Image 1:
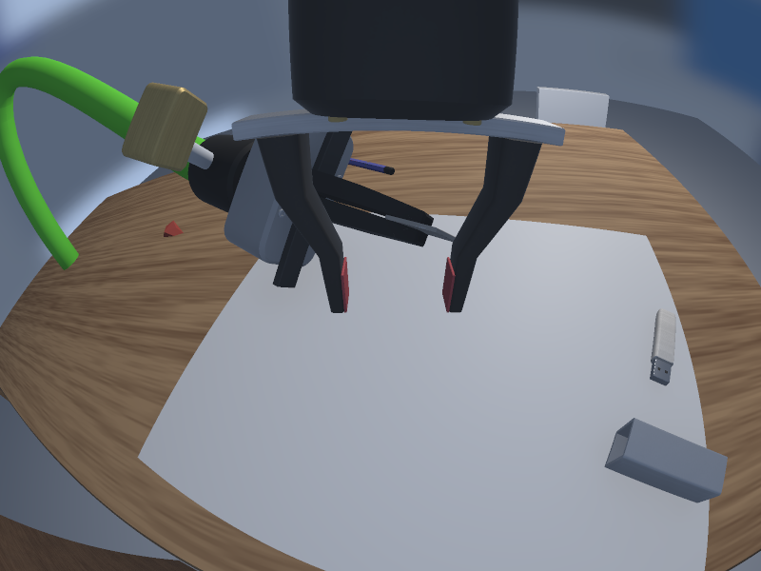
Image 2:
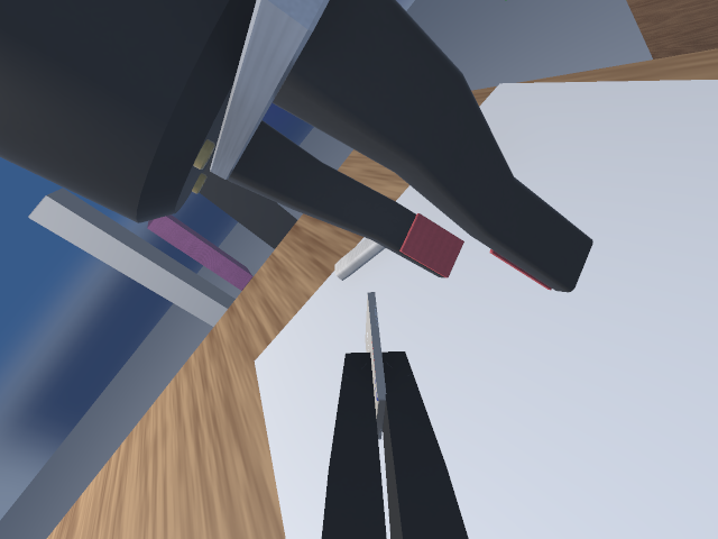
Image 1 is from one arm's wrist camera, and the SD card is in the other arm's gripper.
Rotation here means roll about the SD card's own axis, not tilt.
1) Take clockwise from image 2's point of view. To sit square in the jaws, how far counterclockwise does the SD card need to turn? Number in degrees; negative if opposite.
1.1
